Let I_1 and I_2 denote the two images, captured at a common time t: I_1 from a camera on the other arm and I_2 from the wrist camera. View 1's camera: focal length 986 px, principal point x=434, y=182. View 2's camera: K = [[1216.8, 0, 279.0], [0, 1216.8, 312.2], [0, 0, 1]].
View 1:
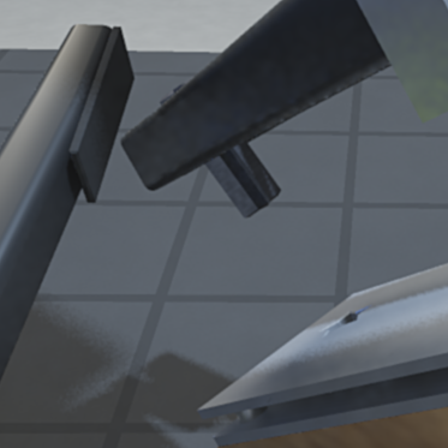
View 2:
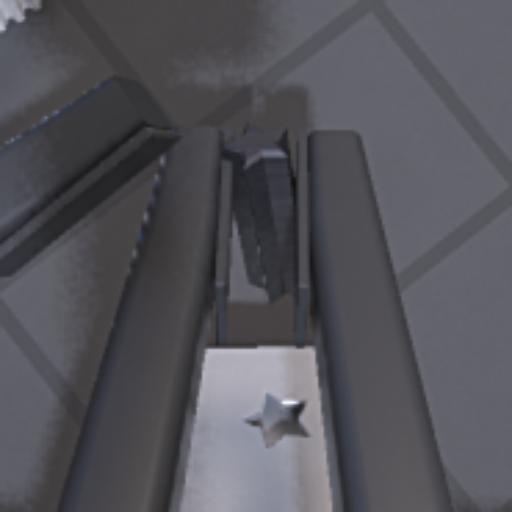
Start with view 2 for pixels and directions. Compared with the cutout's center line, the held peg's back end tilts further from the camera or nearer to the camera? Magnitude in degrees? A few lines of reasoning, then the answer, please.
Tip at x=281, y=283
20 mm back along its center line: x=261, y=172
If it were straight, that would be at x=285, y=170
The difference has a component of 1.4 px nearer to the camera
At about 5.47 px/mm, that's 1.4 / 5.47 = 0.3 mm
Its back end leans asin(0.3 / 20) = 1° that way, so its tip points further from the camera
=> 1° nearer
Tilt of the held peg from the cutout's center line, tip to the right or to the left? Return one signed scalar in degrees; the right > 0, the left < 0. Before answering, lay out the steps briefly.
Tip at x=281, y=283
20 mm back along its center line: x=261, y=172
If it were straight, that would be at x=285, y=170
The difference has a component of 23.8 px to the left
At about 8.24 px/mm, that's 23.8 / 8.24 = 2.9 mm
Its back end leans asin(2.9 / 20) = 8° that way, so its tip points to the right
=> +8
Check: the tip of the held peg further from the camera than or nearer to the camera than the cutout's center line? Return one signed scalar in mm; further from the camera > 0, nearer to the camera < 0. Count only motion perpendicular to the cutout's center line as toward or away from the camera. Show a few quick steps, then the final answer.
View 2: tip at x=281, y=283, cutout at x=278, y=418
View 1: tip at x=262, y=206, cutout at x=343, y=320
Let g be the gap along the axis, d the offset away from view 2's camera, and s the offset to the right in view 2
s ≈ -0.4 mm
In view 2 it looks 17.9 mm out along the axis: 0.6 g + 0.8 d = 17.9
In view 1 it looks 24.2 mm out along the axis: 0.98 g + 0.15 d + 0.1 s = 24.2
Solving: g = 24.1 mm, d = 4.3 mm
=> +4.3
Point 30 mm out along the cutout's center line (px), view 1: x=259, y=169
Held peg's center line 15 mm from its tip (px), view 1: x=211, y=135
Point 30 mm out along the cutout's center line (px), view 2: x=284, y=275
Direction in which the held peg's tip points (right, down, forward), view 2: [0.12, 0.66, 0.74]
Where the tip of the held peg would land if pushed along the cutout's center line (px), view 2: x=276, y=395
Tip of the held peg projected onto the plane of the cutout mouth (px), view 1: x=328, y=325
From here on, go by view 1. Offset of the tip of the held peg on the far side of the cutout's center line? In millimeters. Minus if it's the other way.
+3.4
